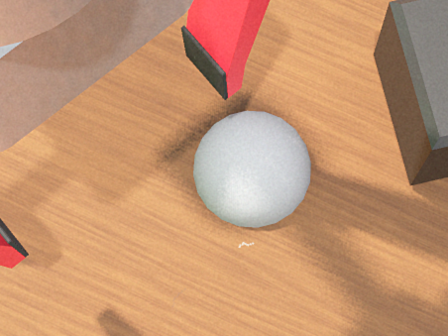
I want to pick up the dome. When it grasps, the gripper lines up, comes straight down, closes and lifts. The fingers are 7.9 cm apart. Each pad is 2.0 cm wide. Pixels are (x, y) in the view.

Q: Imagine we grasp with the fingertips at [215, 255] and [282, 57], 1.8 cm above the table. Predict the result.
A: It slips out of the fingers as they lift.
